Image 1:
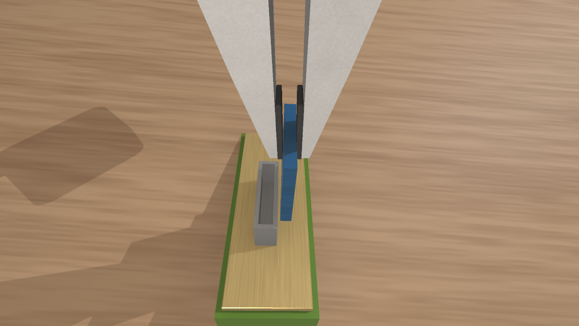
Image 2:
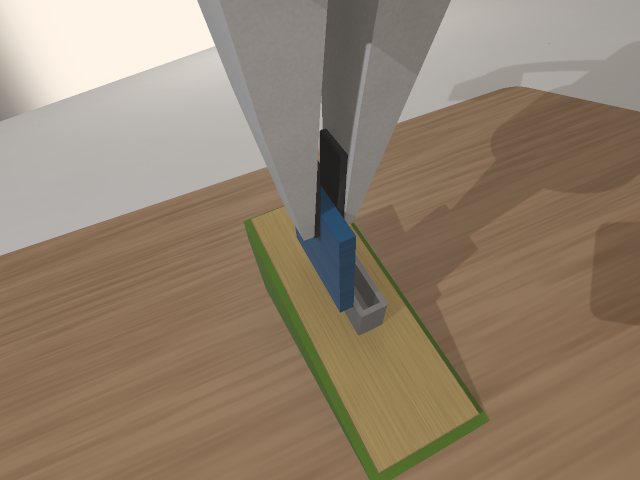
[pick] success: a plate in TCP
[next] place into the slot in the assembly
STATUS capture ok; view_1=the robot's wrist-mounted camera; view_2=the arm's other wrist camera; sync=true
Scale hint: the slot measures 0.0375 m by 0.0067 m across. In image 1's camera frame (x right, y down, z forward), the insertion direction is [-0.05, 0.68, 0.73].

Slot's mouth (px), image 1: [267, 191]
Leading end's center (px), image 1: [285, 188]
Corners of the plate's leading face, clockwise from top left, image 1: [281, 160], [291, 160], [291, 221], [280, 221]
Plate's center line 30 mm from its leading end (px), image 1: [289, 146]
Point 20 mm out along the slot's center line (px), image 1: [267, 164]
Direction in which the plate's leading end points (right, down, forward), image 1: [-0.05, 0.64, 0.77]
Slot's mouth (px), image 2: [345, 264]
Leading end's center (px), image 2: [323, 270]
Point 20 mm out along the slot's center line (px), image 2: [347, 232]
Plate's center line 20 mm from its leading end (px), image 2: [320, 235]
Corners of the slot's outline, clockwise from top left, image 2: [315, 231], [330, 225], [380, 302], [363, 310]
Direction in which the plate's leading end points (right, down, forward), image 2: [0.05, 0.61, 0.79]
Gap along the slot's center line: 3 mm
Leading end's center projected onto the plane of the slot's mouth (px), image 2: [323, 274]
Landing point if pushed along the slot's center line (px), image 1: [285, 192]
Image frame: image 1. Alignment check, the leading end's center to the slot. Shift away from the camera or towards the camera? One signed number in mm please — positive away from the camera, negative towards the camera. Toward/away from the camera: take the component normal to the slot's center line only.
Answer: 0
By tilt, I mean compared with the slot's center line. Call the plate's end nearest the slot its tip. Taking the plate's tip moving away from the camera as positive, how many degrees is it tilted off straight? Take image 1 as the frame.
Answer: 3°
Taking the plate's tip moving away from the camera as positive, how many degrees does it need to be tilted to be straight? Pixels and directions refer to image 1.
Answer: -3°
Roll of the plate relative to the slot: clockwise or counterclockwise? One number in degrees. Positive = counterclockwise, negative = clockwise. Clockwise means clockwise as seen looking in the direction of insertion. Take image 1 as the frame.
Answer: -1
